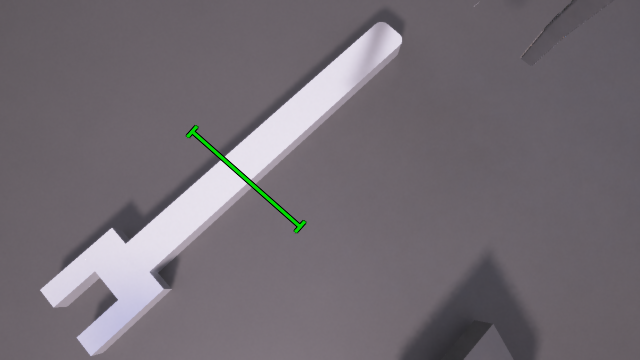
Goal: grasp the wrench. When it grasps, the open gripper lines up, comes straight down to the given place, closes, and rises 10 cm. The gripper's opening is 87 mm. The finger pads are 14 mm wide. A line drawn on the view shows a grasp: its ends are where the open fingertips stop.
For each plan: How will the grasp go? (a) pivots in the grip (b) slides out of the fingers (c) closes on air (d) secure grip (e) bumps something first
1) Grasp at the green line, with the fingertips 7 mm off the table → d
